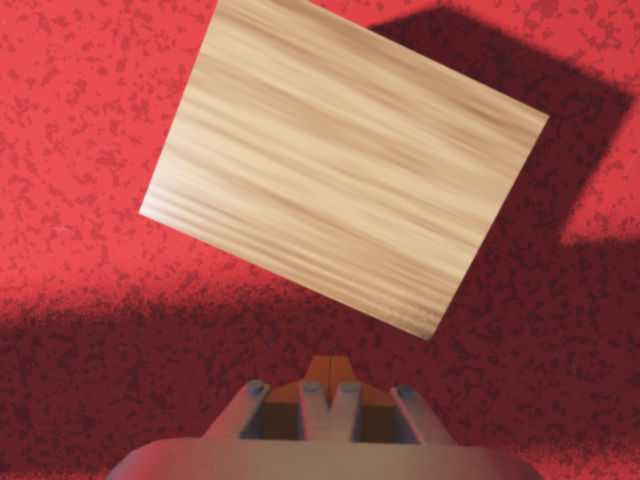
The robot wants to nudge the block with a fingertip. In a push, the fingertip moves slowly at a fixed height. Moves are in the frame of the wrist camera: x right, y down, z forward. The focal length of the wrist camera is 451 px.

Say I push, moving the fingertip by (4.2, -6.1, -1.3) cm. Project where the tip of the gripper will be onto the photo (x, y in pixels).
(472, 195)

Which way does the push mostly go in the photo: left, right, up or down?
up

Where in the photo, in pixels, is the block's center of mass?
(336, 162)

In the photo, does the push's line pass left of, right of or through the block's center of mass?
Right of it

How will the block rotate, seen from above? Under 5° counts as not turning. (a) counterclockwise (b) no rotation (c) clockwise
a

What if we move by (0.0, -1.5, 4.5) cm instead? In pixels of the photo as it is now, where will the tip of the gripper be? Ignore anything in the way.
(327, 316)

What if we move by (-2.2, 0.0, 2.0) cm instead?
(271, 367)

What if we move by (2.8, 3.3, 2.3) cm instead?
(401, 450)

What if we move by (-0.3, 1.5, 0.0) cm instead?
(321, 429)

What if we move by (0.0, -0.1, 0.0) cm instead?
(330, 382)

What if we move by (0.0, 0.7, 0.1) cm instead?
(330, 404)

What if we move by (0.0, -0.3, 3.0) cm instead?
(328, 353)

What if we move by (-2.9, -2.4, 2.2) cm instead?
(251, 303)
